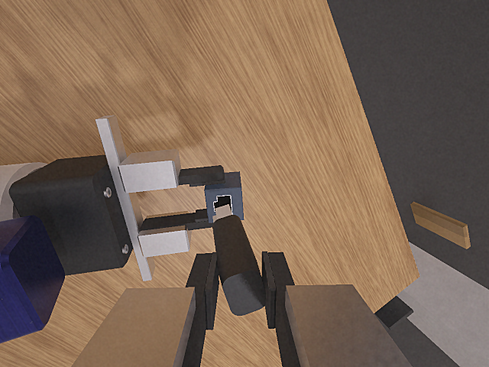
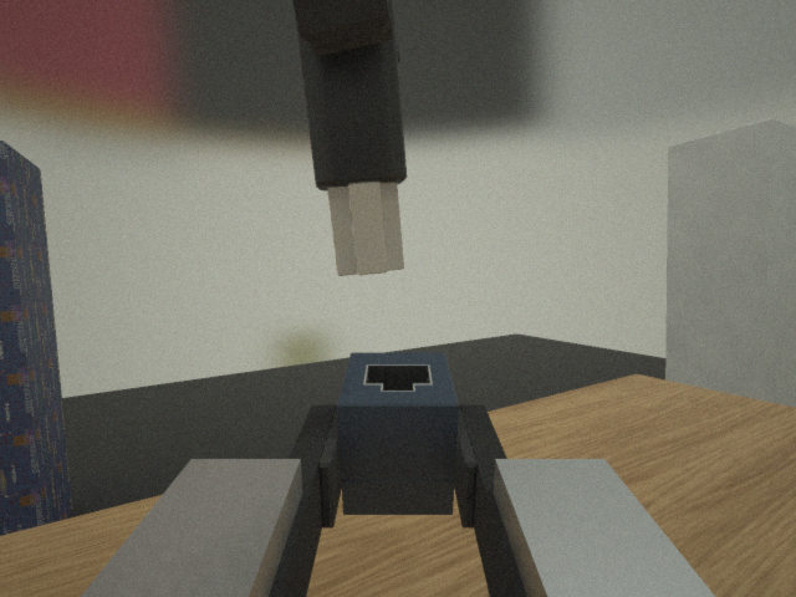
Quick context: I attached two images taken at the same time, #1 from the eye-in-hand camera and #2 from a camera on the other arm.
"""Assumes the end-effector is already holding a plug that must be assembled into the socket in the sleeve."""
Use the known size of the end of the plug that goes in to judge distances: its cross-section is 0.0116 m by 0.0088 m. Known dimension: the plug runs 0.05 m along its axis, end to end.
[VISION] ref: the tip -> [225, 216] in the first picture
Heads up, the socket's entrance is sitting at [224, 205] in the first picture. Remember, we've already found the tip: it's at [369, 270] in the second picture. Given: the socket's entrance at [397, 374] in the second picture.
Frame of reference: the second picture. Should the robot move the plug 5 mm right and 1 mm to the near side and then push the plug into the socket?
No. Swing the plug's back end 5 deg right and 8 deg to the near side, pivoting on its tip. Turn it 11 deg clockwise, as seen from its back end. Then make that move, and guide it straight in.
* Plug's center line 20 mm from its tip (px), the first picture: [231, 238]
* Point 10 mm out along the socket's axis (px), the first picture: [224, 215]
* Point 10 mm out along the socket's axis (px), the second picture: [397, 327]
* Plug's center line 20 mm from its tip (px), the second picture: [358, 155]
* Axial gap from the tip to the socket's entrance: 21 mm
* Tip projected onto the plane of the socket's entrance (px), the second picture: [372, 371]
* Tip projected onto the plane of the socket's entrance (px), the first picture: [225, 197]
